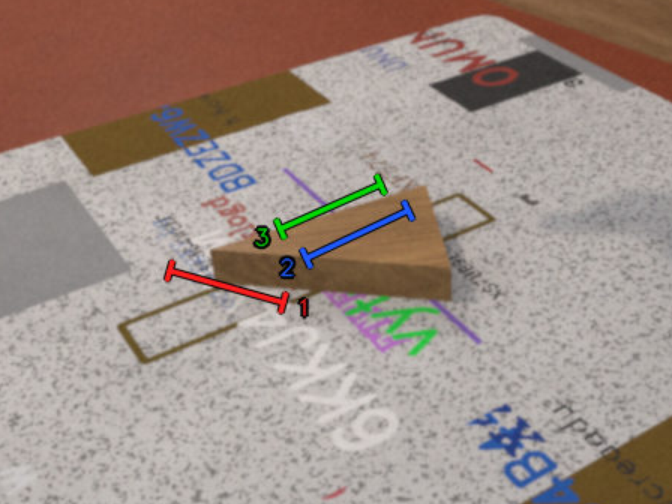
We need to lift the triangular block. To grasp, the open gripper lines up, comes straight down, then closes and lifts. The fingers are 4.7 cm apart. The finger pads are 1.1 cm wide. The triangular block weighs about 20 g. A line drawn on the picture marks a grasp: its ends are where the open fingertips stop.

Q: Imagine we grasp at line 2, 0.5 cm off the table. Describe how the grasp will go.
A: A finger hits the triangular block on the way in.
